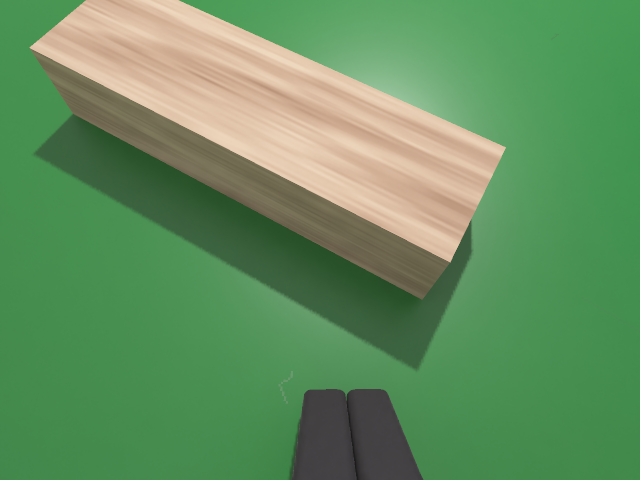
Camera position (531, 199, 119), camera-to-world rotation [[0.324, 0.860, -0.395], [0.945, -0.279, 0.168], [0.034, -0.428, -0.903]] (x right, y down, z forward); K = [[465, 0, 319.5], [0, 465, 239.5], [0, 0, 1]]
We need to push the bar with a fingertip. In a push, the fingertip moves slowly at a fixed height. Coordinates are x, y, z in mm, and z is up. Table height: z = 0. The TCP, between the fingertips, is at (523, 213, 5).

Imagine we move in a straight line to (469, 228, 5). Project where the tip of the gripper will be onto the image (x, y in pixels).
(332, 196)

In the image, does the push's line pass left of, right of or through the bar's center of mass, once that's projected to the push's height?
Right of it

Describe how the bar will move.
It slides, and turns counterclockwise by about 15° (seen from above).

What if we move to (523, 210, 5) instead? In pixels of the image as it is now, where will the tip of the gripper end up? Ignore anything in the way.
(336, 409)
